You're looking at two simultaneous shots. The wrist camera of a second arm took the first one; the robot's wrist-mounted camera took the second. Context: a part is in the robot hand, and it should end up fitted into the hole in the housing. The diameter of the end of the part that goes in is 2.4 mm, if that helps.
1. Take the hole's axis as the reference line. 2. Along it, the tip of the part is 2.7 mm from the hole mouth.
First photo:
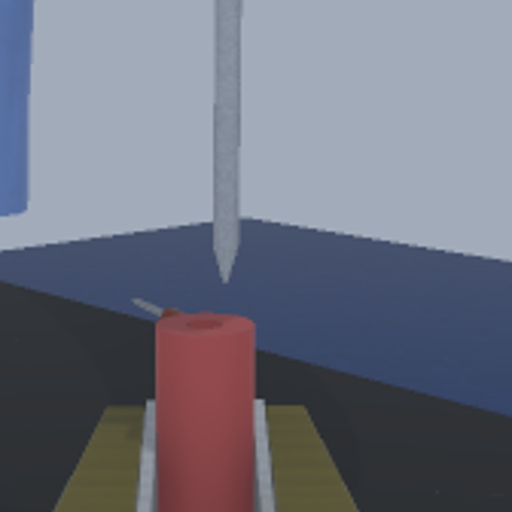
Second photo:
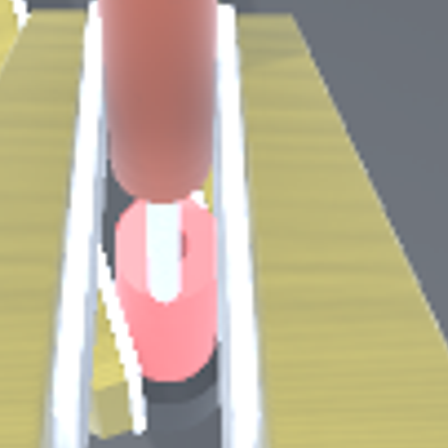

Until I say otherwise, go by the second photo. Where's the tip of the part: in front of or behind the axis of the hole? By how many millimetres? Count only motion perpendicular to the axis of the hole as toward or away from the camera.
5.4 mm in front
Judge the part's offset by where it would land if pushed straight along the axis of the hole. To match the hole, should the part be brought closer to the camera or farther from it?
Farther
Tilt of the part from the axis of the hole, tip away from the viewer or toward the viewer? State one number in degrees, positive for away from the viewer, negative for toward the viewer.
1
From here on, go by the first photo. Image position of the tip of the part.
(225,282)
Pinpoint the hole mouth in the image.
(204,324)
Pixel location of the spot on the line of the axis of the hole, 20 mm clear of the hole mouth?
(203,102)
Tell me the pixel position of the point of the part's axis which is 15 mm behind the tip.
(227,122)
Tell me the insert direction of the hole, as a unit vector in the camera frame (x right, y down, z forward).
[0.01, 1.00, 0.09]
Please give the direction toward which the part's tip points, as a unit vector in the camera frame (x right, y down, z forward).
[-0.01, 1.00, 0.08]
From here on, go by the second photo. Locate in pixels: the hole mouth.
(168,245)
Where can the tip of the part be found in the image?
(164,300)
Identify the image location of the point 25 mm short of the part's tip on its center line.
(162,184)
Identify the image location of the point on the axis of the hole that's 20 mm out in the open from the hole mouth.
(169,147)
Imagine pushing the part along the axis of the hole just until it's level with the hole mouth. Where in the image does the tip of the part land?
(164,312)
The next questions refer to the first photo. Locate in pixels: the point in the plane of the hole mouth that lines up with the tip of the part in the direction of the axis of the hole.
(225,311)
